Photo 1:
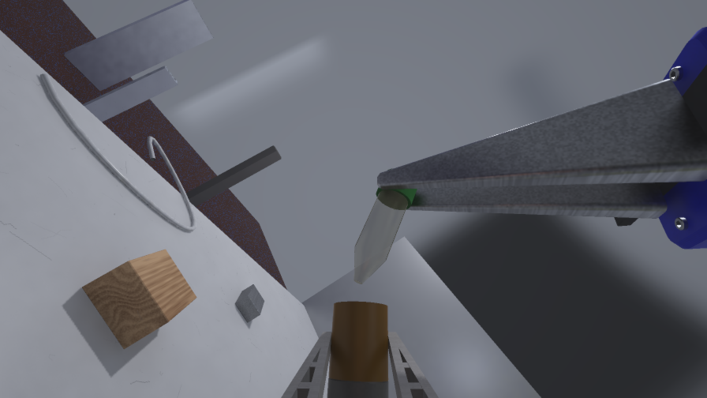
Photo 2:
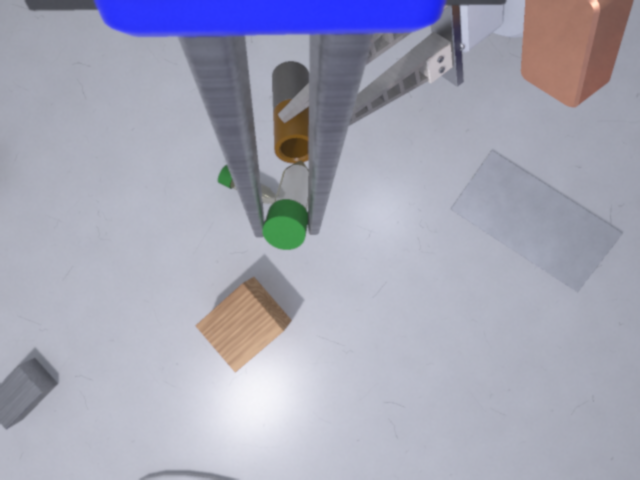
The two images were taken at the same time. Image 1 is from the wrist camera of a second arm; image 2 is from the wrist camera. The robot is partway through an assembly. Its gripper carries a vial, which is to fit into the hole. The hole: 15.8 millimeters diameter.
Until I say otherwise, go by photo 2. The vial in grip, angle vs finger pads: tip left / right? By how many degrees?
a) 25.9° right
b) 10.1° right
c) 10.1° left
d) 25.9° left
b

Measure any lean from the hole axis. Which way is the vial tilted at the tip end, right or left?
Right

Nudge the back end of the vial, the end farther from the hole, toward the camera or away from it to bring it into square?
Away from it

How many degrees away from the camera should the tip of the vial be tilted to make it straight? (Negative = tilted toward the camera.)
-19.1°

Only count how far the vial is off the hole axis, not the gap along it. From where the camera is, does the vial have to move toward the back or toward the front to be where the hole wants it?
front

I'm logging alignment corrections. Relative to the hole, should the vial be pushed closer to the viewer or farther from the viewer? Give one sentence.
It should be pushed closer to the viewer.

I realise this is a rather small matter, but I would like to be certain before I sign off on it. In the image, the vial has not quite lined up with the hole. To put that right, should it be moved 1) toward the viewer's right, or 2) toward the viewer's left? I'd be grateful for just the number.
2
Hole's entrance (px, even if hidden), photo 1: [360, 305]
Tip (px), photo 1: [358, 282]
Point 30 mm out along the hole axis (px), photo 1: [362, 236]
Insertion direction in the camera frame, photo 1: [-0.04, 0.89, -0.45]
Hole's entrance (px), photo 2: [295, 149]
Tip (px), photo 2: [300, 163]
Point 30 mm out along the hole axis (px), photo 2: [298, 195]
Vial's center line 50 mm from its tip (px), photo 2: [286, 224]
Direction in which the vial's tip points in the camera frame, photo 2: [0.09, -0.63, 0.77]
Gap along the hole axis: 9 mm
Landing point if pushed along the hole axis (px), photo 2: [299, 150]
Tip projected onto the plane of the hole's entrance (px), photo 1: [357, 304]

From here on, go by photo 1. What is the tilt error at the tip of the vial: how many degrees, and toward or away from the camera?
3.2° toward the camera

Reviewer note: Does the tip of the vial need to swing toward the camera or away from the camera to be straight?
The tip needs to swing 3.2° away from the camera.
